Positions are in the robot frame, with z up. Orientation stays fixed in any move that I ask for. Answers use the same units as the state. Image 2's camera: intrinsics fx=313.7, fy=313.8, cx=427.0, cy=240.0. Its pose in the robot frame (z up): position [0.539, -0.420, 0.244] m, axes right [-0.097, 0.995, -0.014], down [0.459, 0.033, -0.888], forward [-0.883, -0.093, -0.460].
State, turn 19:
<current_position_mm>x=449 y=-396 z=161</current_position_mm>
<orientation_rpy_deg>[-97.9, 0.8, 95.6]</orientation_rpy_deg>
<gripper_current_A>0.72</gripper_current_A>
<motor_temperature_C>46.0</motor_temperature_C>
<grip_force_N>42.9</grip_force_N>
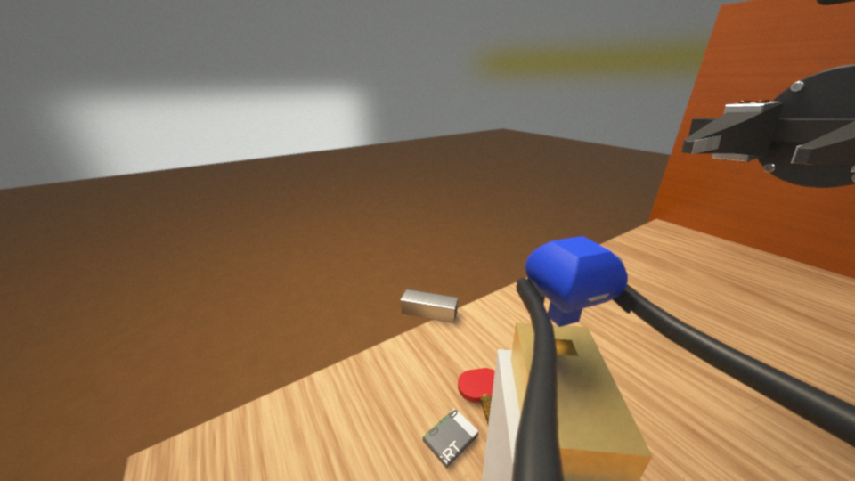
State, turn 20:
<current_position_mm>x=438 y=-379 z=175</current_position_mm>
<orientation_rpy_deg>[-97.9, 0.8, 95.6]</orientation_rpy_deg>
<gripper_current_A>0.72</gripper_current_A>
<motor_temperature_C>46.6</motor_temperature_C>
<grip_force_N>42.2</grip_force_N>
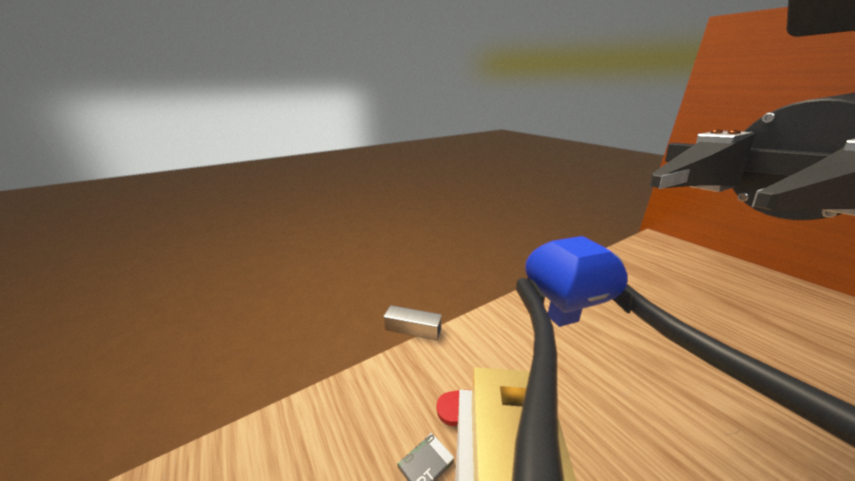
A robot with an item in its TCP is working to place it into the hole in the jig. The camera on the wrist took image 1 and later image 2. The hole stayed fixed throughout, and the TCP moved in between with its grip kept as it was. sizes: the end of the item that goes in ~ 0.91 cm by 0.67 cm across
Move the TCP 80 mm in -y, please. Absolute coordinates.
x=438 y=-459 z=175
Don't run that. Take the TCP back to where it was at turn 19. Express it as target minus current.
x=11 y=-17 z=-14
